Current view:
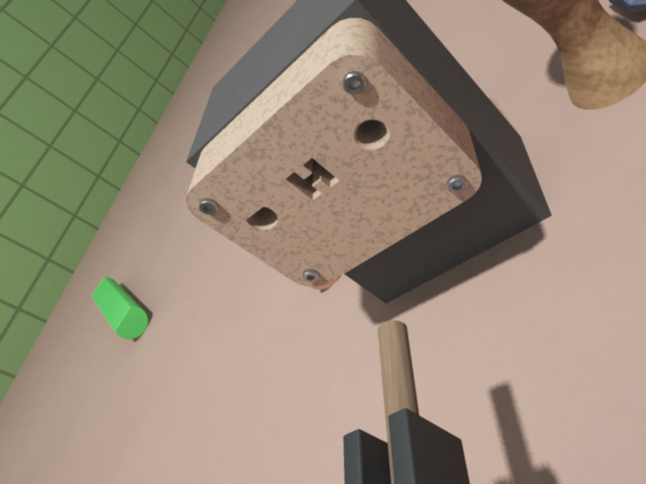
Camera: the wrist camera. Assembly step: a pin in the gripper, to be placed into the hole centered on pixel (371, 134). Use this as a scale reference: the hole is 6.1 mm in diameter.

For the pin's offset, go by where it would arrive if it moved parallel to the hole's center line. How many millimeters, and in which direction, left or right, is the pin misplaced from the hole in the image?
1.7 mm, right
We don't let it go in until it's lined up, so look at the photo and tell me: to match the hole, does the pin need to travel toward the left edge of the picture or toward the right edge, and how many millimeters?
Toward the left edge, 1.7 mm
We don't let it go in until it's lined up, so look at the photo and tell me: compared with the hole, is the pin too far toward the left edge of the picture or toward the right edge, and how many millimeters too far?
Toward the right edge, 1.7 mm
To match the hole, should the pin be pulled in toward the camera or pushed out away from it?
Pulled in
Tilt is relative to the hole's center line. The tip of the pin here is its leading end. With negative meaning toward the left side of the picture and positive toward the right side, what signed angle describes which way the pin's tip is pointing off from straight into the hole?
-2°
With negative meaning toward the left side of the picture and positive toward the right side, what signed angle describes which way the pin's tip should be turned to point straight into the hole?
+2°
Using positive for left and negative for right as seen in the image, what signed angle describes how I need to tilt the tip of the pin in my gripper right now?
-2°
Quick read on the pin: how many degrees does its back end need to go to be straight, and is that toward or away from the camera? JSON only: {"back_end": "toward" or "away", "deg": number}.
{"back_end": "away", "deg": 2}
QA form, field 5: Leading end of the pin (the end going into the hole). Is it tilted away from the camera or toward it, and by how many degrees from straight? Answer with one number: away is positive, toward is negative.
2°
